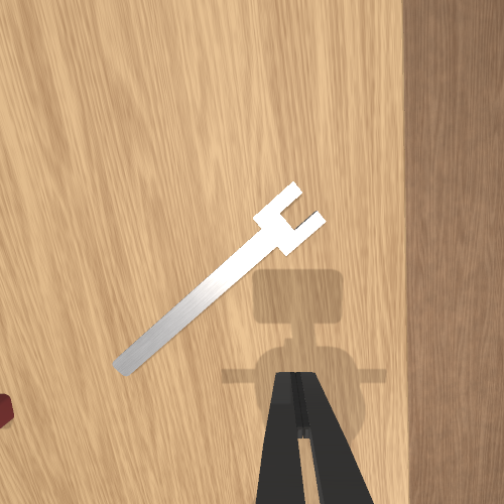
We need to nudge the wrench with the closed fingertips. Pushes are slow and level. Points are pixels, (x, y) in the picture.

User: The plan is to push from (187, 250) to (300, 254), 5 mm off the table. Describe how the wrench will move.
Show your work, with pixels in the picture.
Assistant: In the picture, it goes mostly right.
The center of mass is at (218, 282).
The push's line passes above the center of mass.
Pushing right, above the center of mass, turns it clockwise.
Answer: It slides, and turns clockwise by about 20° (seen from above).
